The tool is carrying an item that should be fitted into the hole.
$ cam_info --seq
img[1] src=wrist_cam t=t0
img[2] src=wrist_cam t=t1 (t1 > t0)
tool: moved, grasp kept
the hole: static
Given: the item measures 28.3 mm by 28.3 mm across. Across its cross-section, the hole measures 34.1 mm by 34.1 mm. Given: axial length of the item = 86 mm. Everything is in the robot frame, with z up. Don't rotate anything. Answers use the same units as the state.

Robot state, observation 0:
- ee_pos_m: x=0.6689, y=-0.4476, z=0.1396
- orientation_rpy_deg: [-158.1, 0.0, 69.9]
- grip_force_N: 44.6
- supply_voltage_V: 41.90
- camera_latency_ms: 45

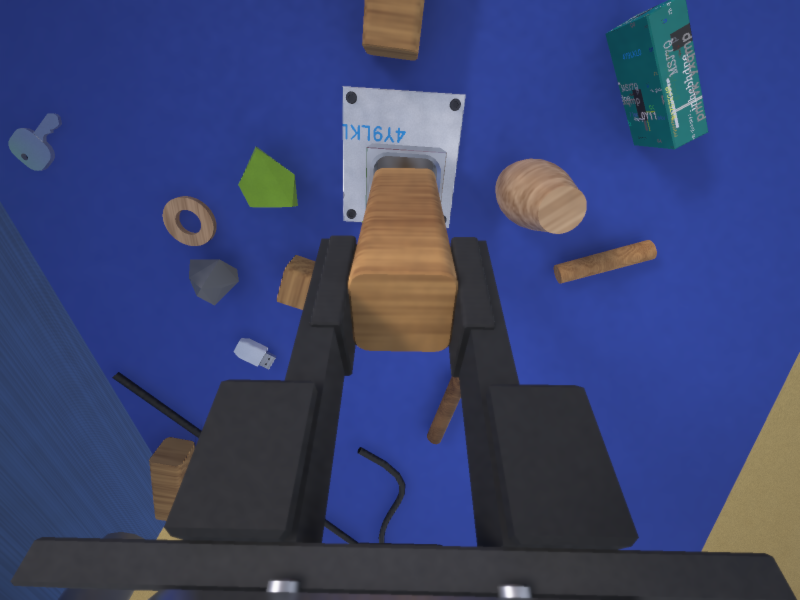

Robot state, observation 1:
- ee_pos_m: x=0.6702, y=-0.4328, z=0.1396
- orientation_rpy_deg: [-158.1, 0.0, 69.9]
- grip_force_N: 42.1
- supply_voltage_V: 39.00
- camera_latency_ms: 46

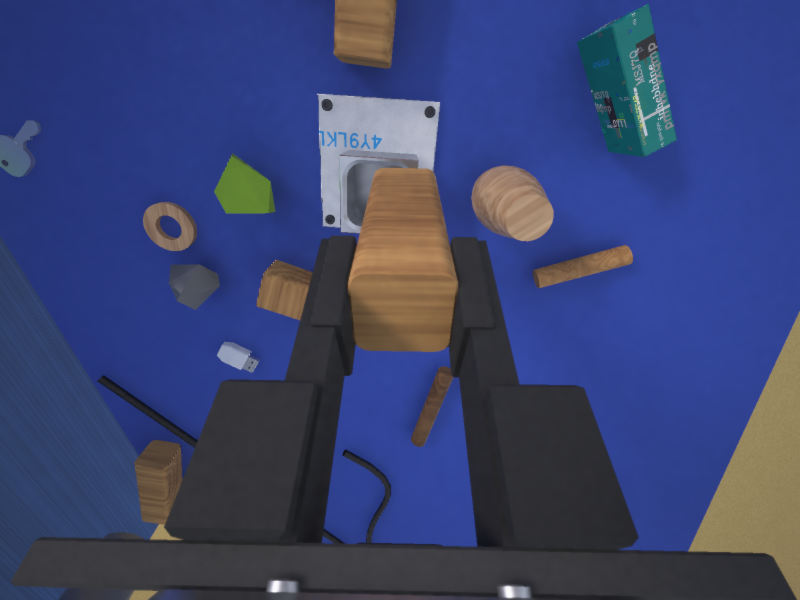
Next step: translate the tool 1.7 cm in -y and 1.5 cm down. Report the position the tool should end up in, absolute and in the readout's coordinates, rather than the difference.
x=0.6702, y=-0.4498, z=0.1246
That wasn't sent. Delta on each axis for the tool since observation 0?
x=0.0013, y=0.0148, z=0.0000
